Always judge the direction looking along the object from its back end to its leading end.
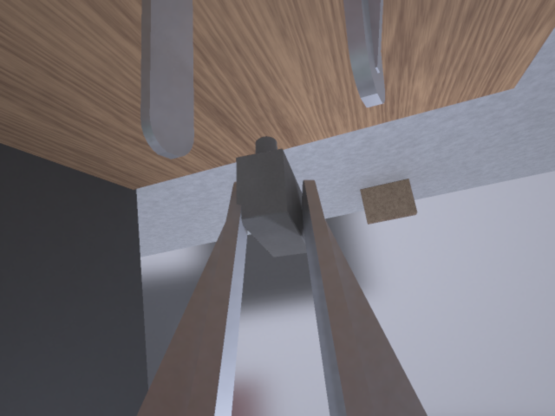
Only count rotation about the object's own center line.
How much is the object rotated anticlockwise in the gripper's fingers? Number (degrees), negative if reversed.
14
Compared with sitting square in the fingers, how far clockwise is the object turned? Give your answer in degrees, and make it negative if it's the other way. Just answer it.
-14
